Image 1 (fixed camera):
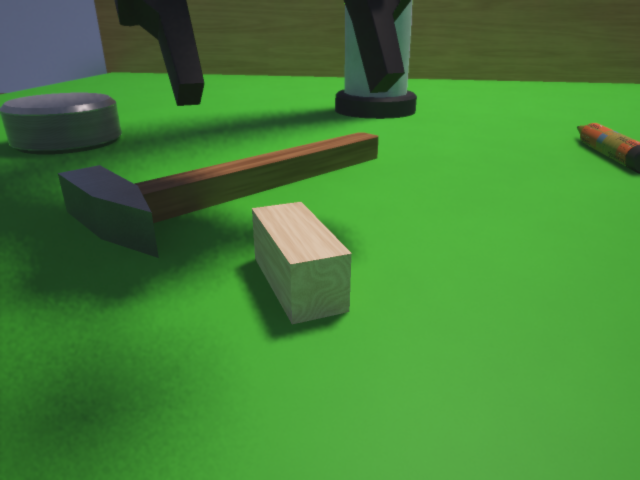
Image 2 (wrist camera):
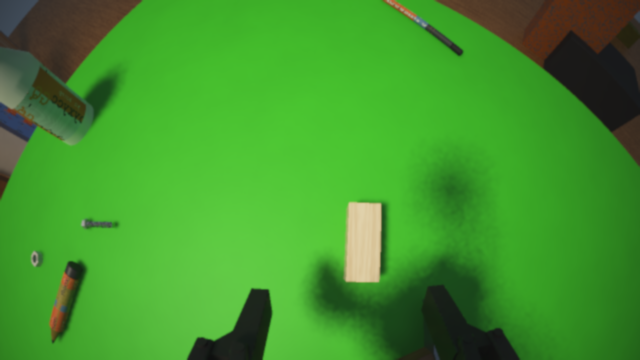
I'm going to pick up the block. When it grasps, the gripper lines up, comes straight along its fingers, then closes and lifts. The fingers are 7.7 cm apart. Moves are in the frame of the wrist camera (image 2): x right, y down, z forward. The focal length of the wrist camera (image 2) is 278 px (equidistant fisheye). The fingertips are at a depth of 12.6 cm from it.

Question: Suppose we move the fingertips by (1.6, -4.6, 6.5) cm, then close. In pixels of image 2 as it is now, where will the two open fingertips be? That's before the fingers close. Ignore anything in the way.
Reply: (308, 201) and (416, 200)

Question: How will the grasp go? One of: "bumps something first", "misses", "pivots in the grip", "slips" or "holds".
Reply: holds
